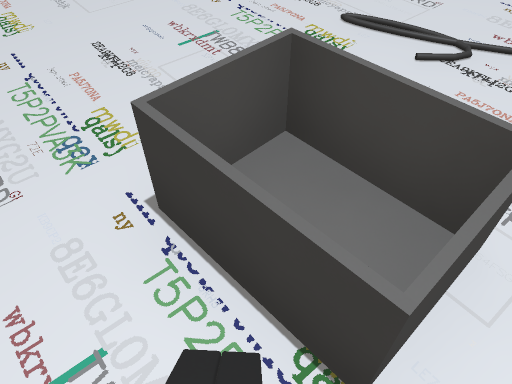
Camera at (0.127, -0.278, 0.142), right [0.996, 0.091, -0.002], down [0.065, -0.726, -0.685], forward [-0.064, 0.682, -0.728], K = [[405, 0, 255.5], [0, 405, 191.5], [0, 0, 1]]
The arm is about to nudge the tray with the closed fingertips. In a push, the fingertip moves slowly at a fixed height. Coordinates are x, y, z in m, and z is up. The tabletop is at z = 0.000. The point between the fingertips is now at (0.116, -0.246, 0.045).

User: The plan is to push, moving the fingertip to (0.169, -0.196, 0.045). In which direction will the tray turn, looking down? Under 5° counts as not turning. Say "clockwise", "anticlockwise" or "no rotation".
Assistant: anticlockwise

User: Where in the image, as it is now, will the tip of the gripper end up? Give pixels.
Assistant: (418, 221)
